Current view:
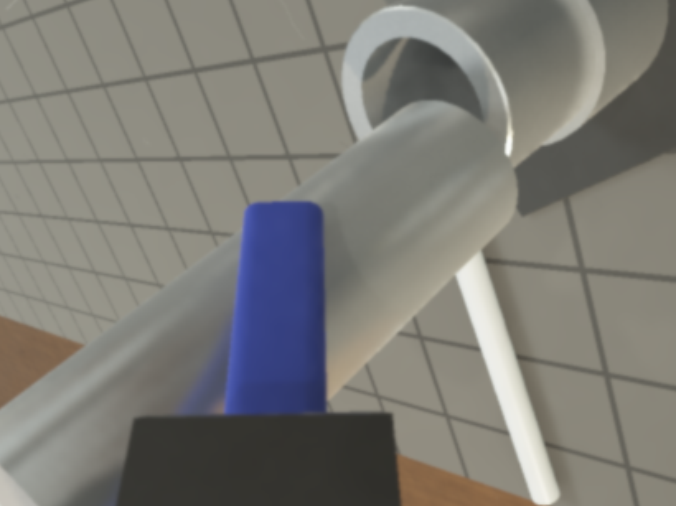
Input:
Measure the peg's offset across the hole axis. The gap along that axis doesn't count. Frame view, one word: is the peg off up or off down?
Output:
down
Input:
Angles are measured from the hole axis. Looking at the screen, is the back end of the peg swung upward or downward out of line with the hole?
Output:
downward
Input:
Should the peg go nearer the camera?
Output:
No
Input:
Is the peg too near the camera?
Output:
Yes
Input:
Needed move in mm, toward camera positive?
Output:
-5.2 mm
